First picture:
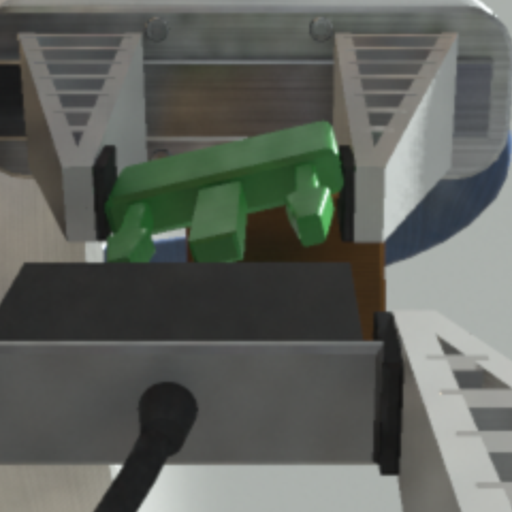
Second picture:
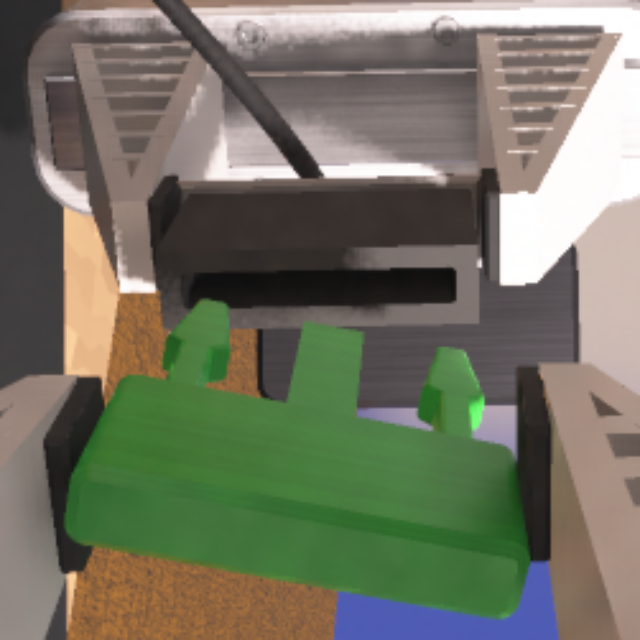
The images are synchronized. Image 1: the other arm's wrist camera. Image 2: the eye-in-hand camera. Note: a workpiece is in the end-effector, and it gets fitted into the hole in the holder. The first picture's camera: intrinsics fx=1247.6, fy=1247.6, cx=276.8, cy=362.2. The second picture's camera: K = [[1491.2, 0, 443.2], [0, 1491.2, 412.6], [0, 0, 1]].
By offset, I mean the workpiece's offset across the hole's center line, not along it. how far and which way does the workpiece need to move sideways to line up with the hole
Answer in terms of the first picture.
2.3 mm left
